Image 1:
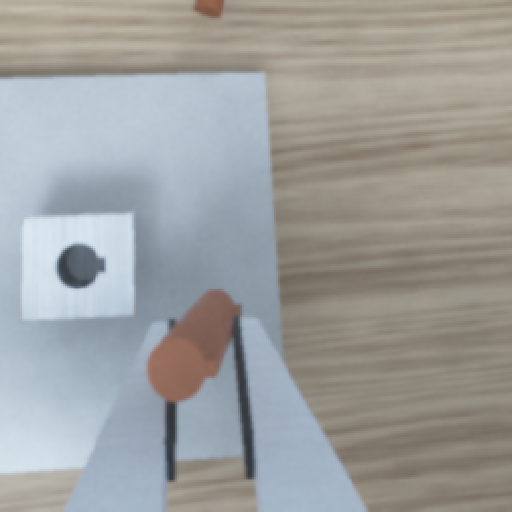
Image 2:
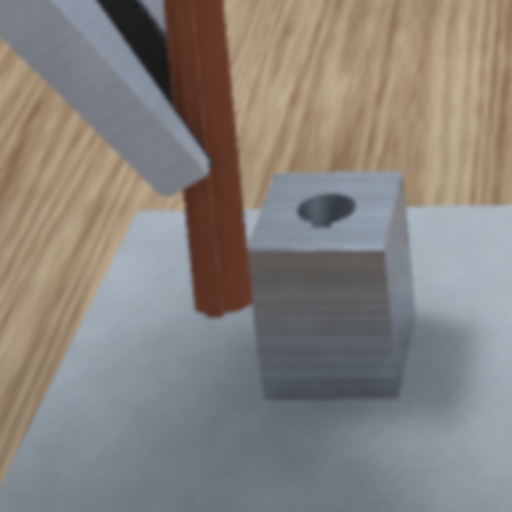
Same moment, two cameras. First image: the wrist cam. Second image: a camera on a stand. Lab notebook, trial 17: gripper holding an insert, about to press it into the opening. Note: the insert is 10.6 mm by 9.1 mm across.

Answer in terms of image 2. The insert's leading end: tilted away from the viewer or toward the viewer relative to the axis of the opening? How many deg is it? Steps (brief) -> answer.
If it were straight, the insert would be seen about 59° from end-on
It's seen about 71° from end-on
Its back end leans 71 - 59 = 12° away from the viewer, so its leading end points toward the viewer
Final answer: 12 deg toward
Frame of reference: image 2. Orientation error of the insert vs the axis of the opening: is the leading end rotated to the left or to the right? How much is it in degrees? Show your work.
Leading end at (223,304)
30 mm back along its center line: (204,115)
If it were straight, that would be at (200,131)
The difference has a component of 4.6 px to the right
At about 6.71 px/mm, that's 4.6 / 6.71 = 0.7 mm
Its back end leans asin(0.7 / 30) = 1° that way, so its leading end points to the left
Final answer: 1 deg left
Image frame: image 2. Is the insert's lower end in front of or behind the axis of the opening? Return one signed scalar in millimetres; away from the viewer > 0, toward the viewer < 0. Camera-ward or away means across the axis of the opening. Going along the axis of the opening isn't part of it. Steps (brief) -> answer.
Leading end at (223,304), opening at (326,208)
Gap along the axis ≈ 1.3 mm
Pushed straight in, it lands at (224,311)
Its miss has a component of 87.5 px toward the viewer
Scale that way ≈ 3.15 px/mm
Offset = 87.5 / 3.15 = 27.8 mm
Final answer: -27.8
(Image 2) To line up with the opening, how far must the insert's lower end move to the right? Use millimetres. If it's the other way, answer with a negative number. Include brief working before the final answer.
Leading end at (223,304), opening at (326,208)
Gap along the axis ≈ 1.3 mm
Pushed straight in, it lands at (224,311)
Its miss has a component of 113.2 px to the left
Scale that way ≈ 6.2 px/mm
Offset = 113.2 / 6.2 = 18.3 mm
Final answer: 18.3
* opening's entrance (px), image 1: (78,265)
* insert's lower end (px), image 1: (216,310)
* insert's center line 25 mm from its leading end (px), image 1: (202,330)
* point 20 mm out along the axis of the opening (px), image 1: (70,271)
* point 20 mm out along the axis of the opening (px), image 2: (315,102)
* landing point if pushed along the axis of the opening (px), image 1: (215,309)
